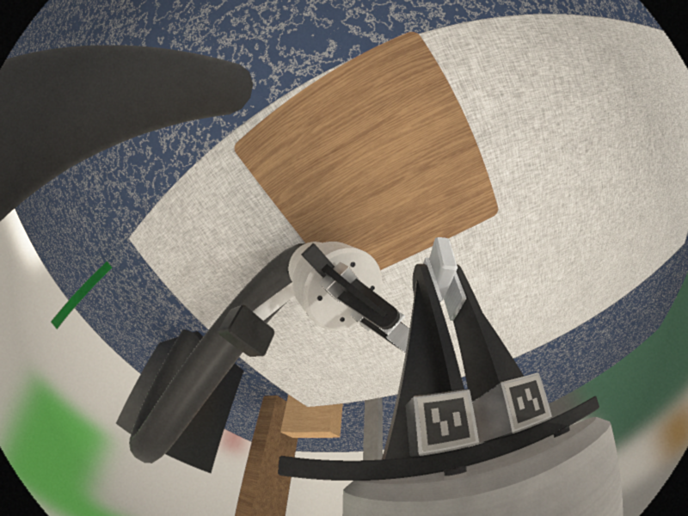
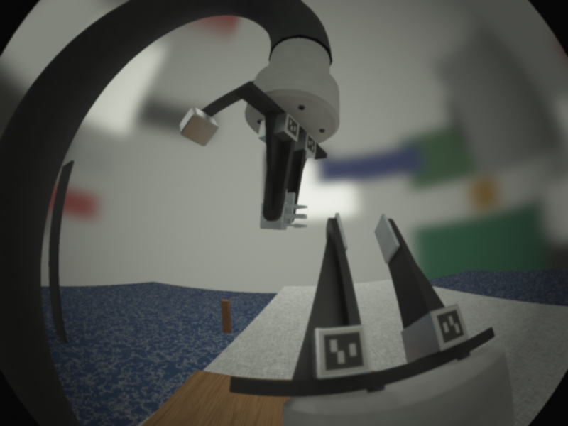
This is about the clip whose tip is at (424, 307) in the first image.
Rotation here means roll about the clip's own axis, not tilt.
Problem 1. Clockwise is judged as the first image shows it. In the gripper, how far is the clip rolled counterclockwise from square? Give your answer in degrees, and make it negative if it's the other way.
-7
